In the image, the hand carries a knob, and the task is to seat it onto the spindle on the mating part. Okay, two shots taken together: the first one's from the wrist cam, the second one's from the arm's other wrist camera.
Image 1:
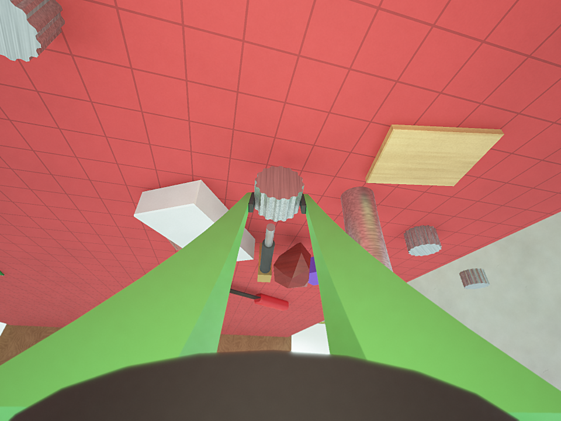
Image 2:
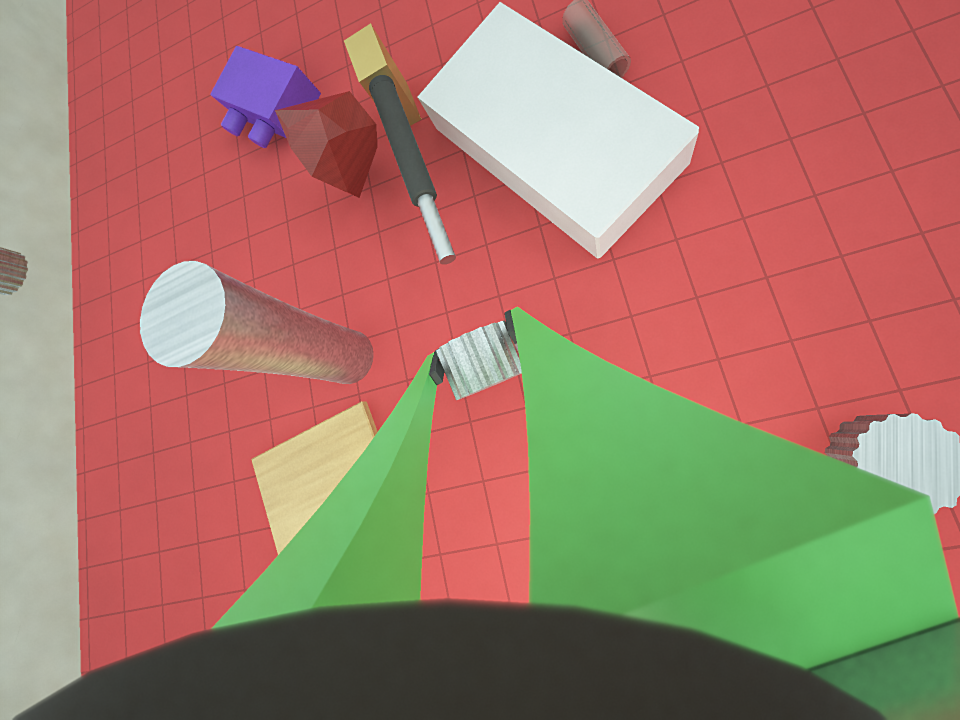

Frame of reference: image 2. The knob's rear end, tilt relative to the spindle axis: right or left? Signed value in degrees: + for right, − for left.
+2
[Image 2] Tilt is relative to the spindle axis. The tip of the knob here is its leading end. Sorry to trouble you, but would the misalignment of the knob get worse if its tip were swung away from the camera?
No
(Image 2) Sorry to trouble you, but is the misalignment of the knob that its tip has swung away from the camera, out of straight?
No
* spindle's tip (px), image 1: [270, 227]
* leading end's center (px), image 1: [276, 204]
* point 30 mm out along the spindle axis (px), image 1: [274, 201]
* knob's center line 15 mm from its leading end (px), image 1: [279, 184]
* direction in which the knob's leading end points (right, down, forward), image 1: [-0.11, 0.66, 0.74]
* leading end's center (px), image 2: [472, 336]
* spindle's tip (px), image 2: [447, 259]
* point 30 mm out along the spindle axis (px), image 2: [477, 338]
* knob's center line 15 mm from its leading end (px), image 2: [490, 379]
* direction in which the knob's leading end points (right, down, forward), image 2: [-0.39, -0.92, 0.09]
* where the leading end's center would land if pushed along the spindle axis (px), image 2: [443, 260]
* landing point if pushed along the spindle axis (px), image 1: [273, 228]
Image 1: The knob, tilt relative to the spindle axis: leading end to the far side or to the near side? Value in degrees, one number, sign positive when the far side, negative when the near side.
-9
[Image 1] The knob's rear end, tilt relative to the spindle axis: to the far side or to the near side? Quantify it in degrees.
far side, 9 degrees
